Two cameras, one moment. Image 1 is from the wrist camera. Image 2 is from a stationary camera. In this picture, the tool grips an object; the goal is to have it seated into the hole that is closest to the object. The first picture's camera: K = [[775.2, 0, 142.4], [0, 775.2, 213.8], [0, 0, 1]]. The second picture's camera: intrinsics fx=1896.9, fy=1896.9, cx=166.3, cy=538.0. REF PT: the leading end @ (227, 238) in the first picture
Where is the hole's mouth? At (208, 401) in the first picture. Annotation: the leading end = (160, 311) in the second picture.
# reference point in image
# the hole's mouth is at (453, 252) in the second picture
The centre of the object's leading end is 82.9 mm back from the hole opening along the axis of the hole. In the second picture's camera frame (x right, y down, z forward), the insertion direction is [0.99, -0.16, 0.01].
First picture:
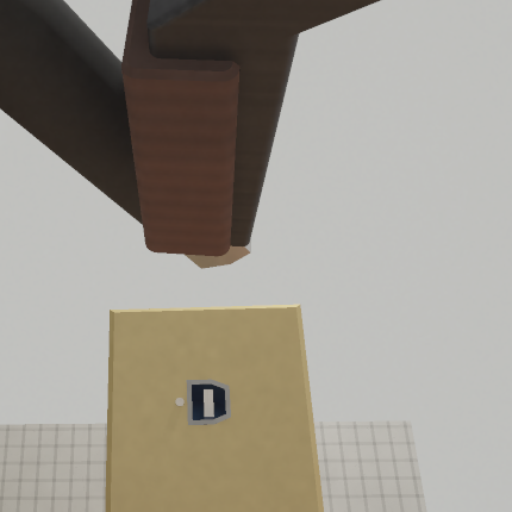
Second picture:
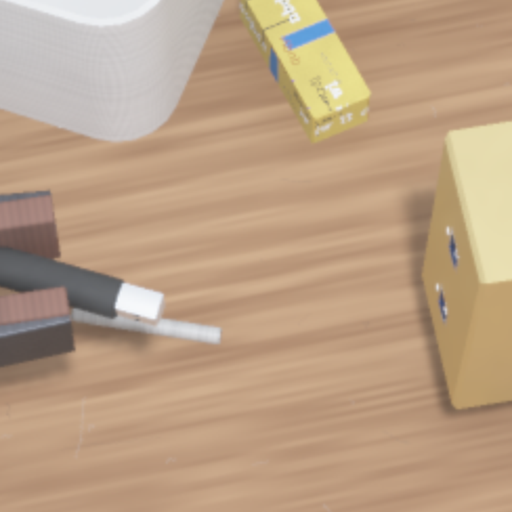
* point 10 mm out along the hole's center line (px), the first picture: (208, 387)
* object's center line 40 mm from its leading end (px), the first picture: (46, 69)
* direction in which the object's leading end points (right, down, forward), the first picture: [0.52, 0.44, 0.73]
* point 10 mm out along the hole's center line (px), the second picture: (418, 257)
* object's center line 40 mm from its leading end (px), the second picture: (25, 273)
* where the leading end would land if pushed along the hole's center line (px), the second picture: (454, 264)
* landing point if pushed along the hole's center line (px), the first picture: (218, 414)

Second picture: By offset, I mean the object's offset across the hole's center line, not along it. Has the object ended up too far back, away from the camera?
Yes

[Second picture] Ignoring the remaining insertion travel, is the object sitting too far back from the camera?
Yes.

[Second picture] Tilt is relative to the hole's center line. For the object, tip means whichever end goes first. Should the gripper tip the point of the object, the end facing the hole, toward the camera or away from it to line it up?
Away from it

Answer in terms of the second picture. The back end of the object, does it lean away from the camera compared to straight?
Yes

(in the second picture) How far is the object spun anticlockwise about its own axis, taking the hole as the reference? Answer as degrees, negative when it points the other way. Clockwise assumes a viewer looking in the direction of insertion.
-6

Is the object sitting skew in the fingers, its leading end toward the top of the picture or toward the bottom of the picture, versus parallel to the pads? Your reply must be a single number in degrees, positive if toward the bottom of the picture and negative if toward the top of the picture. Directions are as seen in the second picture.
27

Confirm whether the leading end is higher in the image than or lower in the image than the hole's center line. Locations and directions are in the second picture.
lower

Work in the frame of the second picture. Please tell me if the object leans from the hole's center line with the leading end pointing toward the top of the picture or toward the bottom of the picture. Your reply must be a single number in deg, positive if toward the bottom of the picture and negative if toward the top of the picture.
24

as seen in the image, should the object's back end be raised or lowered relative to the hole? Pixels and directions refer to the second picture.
it should be lowered.
